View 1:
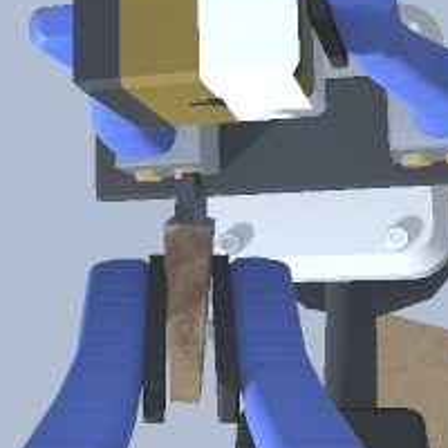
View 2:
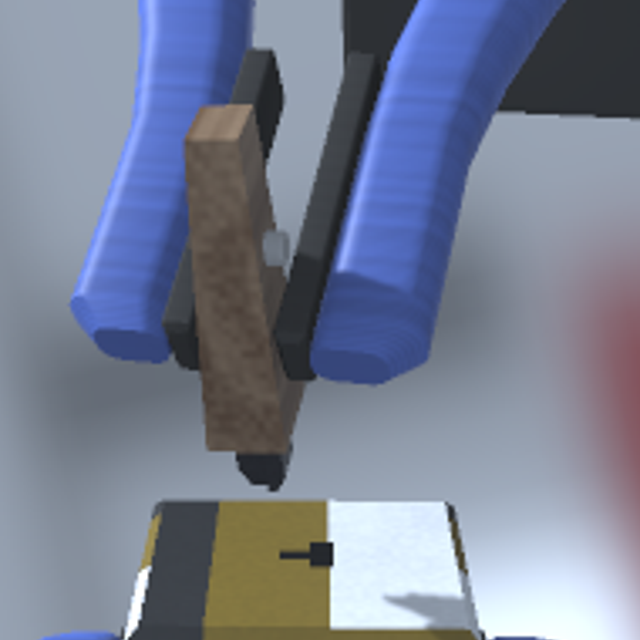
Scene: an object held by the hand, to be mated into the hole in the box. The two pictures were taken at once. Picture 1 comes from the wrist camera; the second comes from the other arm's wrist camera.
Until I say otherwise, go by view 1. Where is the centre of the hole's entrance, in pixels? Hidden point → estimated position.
(207, 103)

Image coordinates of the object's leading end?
(191, 173)

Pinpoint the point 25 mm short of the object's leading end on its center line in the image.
(186, 376)

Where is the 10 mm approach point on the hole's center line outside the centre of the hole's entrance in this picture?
(209, 187)

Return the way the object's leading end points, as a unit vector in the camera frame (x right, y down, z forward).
[0.02, -1.00, -0.08]

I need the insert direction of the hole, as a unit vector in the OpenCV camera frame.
[-0.01, -0.99, 0.16]

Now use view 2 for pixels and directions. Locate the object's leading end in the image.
(266, 483)

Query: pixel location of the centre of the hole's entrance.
(306, 554)

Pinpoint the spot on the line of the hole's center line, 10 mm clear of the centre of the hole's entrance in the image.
(307, 434)

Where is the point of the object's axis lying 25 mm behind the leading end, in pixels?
(223, 160)

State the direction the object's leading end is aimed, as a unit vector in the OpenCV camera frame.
[0.10, 0.77, 0.63]

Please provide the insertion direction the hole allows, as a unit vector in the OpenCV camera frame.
[0.00, 0.89, 0.46]

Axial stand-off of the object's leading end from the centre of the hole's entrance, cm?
0.8 cm

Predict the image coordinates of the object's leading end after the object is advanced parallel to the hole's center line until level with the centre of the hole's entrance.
(266, 575)

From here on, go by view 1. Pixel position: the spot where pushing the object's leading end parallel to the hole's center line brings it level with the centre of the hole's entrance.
(190, 111)

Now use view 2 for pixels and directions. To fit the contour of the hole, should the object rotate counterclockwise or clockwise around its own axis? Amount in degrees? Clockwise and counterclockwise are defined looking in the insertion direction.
Can't tell exactly from this view: somewhere between 8° clockwise and 24° counterclockwise. I'd look again from closer, or from another side.

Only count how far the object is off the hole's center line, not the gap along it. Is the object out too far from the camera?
No

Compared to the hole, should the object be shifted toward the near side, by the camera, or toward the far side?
Toward the far side, 3 mm.

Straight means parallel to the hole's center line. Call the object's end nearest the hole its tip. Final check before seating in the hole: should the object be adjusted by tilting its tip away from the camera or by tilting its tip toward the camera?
It should be adjusted by tilting its tip 13° toward the camera.

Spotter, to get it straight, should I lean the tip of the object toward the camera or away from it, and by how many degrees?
Toward the camera, 13°
